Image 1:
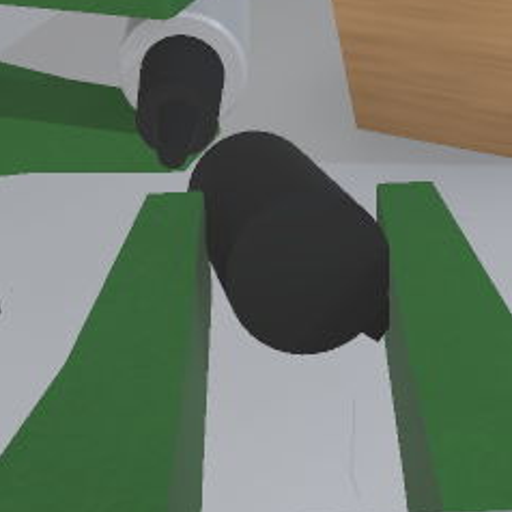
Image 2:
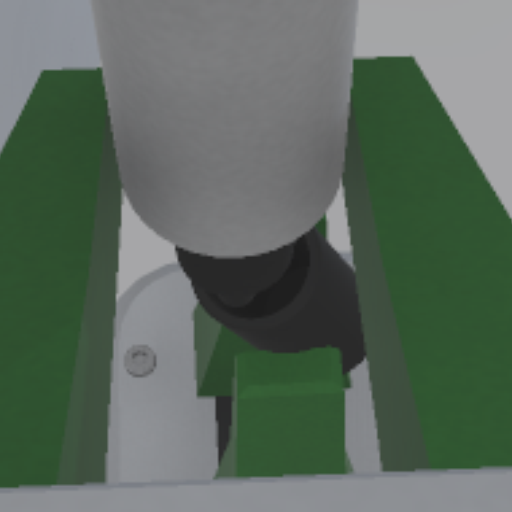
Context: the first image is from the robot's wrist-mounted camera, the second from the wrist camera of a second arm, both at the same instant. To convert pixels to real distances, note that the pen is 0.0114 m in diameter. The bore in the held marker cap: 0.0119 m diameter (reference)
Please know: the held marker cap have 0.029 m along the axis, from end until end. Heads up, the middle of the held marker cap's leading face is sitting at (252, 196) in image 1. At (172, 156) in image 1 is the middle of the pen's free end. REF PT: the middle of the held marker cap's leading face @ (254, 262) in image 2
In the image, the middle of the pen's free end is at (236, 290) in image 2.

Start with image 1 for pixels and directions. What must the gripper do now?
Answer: Swing the held marker cap's tail end 8.4° left and 18.3° away from the camera, pivoting on its leading end. Shift the held marker cap 9 mm left and 3 mm away from the camera. Then slide it straight on.
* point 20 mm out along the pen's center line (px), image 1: (160, 249)
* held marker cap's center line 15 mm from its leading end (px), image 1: (278, 231)
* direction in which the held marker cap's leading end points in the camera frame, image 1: [-0.21, -0.28, 0.94]
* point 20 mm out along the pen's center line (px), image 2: (239, 375)
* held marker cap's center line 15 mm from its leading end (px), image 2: (291, 295)
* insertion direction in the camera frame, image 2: [-0.01, -0.52, -0.85]
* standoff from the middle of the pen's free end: 14 mm
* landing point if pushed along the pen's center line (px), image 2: (253, 197)
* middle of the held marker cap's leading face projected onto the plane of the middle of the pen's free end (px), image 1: (253, 136)
